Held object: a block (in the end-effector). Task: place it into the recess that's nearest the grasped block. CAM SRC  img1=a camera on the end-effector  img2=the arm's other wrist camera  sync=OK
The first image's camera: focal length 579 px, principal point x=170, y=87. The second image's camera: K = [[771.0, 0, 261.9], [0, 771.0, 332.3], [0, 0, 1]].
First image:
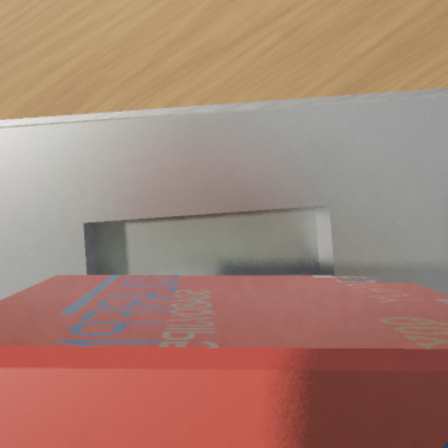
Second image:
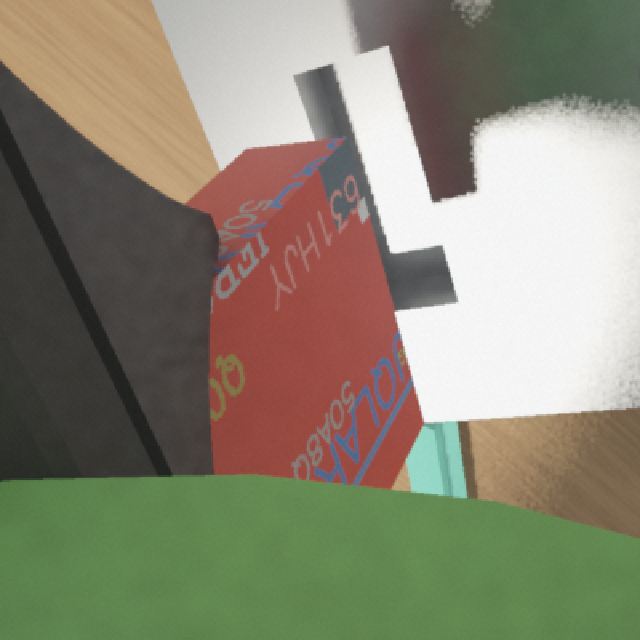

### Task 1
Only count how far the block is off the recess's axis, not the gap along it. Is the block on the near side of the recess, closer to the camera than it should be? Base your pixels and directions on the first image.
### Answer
No

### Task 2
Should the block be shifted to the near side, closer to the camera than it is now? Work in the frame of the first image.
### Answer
Yes

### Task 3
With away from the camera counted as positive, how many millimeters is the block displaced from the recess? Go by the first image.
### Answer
1.3 mm

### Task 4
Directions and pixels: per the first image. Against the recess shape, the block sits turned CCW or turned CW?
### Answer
CW

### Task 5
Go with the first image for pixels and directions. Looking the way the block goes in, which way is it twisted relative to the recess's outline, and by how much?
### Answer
Clockwise, 4°

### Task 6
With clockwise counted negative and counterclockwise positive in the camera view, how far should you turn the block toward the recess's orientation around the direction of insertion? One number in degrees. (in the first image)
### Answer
+4°

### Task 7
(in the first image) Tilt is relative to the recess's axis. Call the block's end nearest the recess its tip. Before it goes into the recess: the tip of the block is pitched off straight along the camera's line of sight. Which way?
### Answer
Away from the lens

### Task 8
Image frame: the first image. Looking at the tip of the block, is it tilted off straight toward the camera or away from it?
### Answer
Away

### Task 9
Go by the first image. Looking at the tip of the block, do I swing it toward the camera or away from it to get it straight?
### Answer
Toward
